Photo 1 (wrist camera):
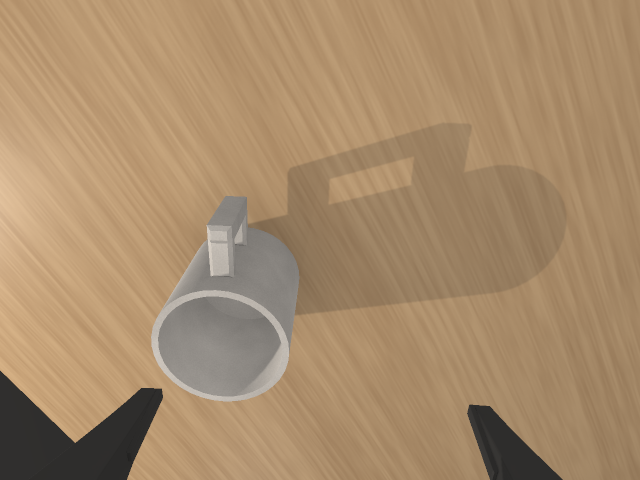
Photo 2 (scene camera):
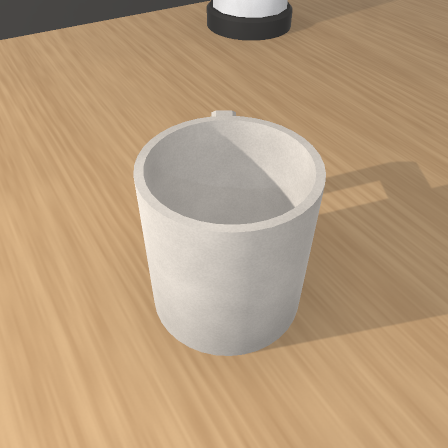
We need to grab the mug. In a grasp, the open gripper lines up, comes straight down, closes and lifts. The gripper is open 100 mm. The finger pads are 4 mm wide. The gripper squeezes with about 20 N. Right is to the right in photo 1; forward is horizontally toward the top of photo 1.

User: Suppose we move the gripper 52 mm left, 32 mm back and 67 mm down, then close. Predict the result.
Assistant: The fingers miss it, and close on air.

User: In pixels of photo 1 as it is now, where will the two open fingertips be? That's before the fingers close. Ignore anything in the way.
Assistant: (115, 341) and (317, 351)

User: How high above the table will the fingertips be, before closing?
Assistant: 80 mm

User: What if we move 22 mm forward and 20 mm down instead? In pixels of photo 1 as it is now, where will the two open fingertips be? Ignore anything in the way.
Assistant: (173, 303) and (460, 318)

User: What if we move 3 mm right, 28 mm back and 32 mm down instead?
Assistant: (205, 387) and (444, 399)

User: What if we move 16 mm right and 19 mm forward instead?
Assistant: (205, 347) and (529, 363)

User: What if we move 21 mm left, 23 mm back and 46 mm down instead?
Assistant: (159, 356) and (385, 367)

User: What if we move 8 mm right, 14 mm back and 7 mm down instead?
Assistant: (199, 408) and (480, 422)
